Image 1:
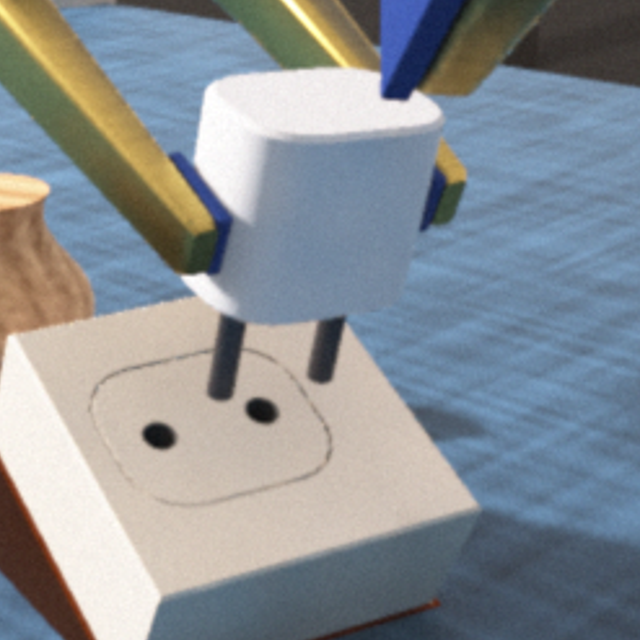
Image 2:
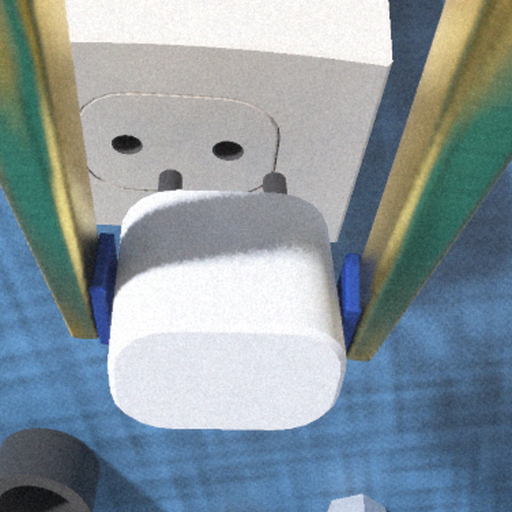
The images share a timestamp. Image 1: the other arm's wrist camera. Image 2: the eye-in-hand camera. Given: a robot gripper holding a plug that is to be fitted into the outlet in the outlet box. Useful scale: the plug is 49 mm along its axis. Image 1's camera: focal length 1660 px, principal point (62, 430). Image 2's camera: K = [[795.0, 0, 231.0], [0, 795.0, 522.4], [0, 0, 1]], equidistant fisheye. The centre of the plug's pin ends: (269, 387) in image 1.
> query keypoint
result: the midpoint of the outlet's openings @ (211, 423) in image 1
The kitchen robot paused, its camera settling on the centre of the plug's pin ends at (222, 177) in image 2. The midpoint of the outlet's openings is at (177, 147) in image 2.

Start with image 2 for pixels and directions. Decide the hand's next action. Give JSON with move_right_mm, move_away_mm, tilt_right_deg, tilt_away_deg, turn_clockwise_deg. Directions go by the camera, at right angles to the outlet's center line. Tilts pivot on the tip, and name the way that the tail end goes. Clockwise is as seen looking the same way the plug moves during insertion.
{"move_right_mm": -9.0, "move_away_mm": 0.1, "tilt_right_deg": -3, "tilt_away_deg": 16, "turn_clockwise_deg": 0}
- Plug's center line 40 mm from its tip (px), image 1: (315, 157)
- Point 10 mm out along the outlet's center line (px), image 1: (225, 381)
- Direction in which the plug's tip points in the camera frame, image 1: [-0.10, 0.84, 0.53]
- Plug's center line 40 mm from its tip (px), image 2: (225, 337)
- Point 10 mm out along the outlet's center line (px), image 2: (171, 188)
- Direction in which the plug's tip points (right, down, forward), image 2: [-0.02, -0.88, 0.47]
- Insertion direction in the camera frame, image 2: [0.07, -0.97, 0.22]
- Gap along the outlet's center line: 6 mm
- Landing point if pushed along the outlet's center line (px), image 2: (225, 152)
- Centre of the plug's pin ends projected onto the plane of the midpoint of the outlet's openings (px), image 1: (260, 413)
